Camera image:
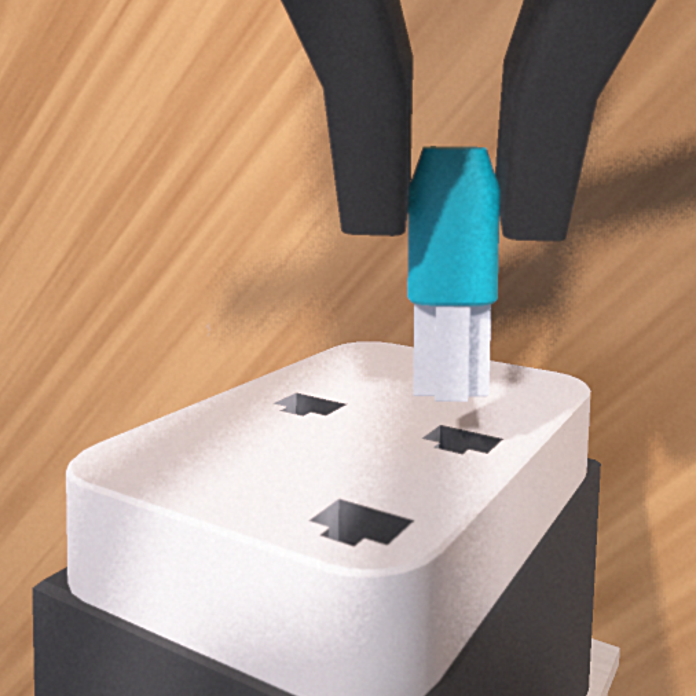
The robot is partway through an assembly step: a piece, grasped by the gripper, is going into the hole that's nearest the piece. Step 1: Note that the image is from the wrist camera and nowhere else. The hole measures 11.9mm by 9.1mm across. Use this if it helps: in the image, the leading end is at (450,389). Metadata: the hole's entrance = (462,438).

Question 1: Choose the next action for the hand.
Turn the piece 28° clockwise, as seen from its tail end. Move the piece 2.3 mm right and 4.7 mm to the far side. Then guide it straight in.
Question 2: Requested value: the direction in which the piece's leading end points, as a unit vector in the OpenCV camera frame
[-0.02, 0.99, 0.13]
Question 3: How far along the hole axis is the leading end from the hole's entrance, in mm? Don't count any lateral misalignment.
10.0 mm
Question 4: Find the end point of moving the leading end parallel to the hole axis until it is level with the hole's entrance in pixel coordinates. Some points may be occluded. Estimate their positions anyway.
(448,450)
